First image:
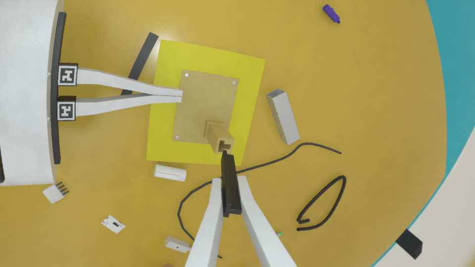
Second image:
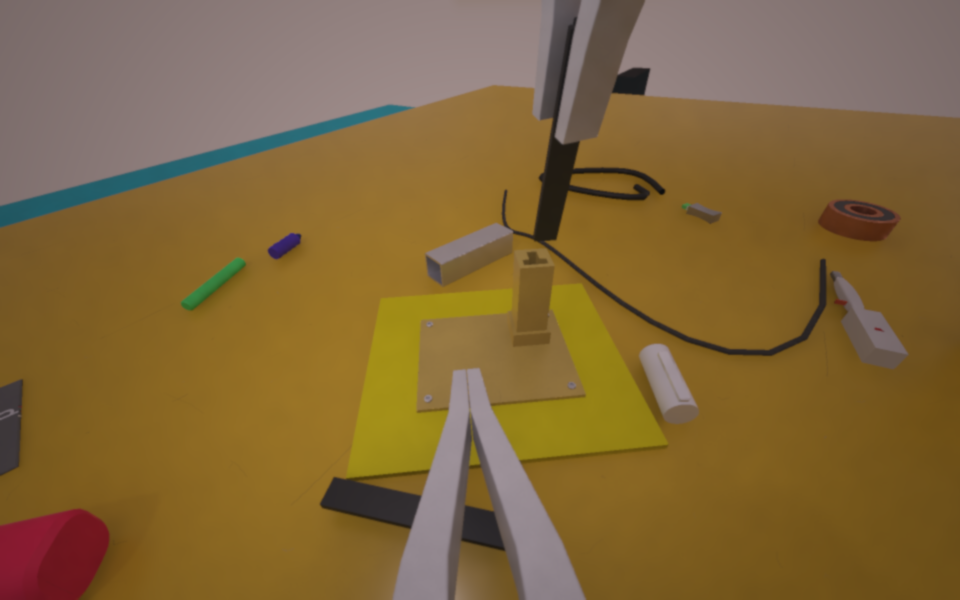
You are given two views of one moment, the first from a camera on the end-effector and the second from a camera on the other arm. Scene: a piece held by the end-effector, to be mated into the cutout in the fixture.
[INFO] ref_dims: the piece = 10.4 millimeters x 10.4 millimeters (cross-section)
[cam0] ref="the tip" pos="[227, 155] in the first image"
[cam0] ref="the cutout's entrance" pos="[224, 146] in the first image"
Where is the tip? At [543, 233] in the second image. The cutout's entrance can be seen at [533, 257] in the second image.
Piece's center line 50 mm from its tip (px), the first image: [230, 184]
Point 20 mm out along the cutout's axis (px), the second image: [536, 220]
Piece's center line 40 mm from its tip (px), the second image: [558, 154]
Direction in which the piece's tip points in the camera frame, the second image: [-0.01, 0.61, 0.79]
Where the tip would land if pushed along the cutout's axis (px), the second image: [540, 257]
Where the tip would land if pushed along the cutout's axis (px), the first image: [223, 149]
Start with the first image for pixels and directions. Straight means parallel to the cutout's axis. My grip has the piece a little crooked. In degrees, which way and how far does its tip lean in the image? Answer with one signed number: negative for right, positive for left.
-14°
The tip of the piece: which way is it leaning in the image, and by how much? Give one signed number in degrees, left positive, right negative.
-14°
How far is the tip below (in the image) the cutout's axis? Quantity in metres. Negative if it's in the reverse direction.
0.003
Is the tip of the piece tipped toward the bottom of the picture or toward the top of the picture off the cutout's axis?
Down
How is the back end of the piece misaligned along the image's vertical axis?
Tilted up
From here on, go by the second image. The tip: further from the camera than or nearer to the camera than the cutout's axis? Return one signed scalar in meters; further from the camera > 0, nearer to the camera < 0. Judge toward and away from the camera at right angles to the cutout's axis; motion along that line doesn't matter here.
0.001
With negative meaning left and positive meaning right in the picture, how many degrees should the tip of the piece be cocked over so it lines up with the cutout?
4°
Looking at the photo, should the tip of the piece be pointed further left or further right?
It should be pointed further right.
